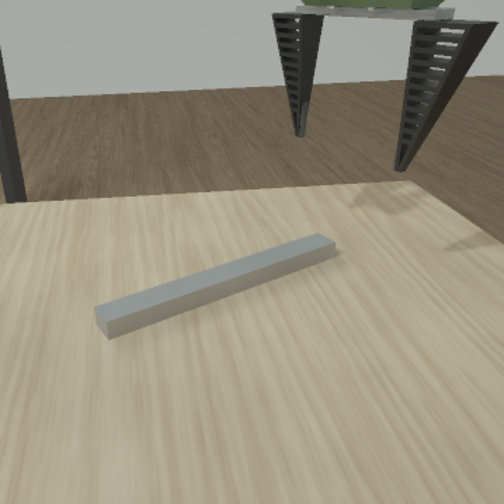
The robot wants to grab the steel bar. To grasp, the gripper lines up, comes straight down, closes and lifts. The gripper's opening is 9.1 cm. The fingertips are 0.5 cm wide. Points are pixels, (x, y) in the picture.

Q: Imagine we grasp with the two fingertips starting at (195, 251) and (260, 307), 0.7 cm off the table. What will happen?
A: It's held firmly, and lifts cleanly.
